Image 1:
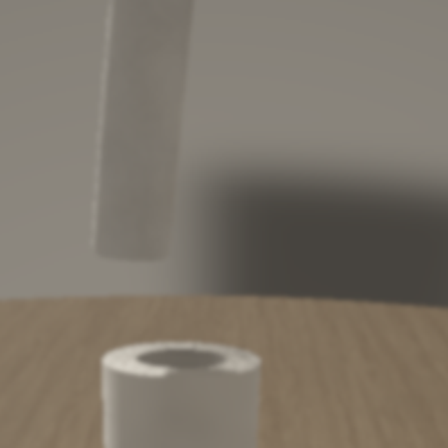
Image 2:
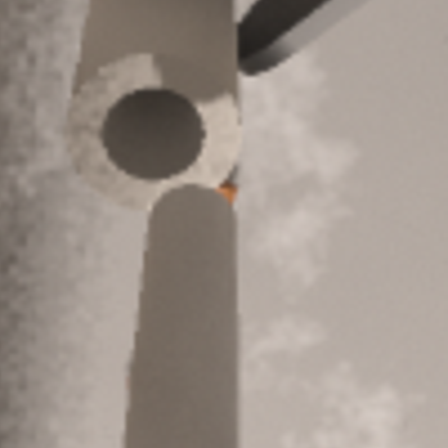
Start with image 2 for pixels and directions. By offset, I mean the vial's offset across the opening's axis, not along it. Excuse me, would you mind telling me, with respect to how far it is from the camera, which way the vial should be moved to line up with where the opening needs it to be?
Nearer the camera

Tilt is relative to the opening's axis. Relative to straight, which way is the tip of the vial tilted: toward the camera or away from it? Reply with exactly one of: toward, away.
away

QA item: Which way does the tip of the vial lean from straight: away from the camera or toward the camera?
The tip leans 5° away from the camera.

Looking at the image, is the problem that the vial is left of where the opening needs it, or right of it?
It's right of it.
